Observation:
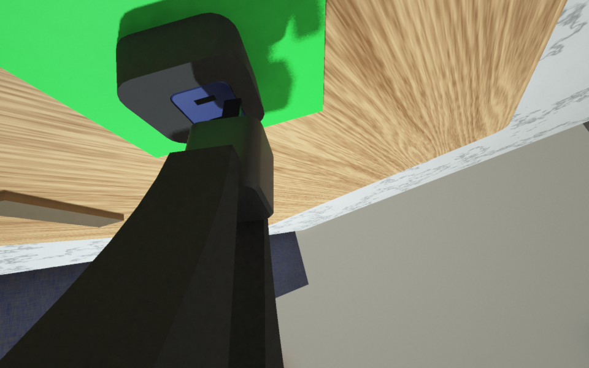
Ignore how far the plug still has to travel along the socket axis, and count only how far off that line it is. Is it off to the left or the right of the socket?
right
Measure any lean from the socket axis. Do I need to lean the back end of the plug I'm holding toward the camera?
No.
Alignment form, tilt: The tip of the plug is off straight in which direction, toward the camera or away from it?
The tip is off straight by 11° away from the camera.
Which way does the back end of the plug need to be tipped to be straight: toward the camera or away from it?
The back end needs to be tipped away from the camera.
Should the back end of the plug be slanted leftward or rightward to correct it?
It should be slanted rightward.
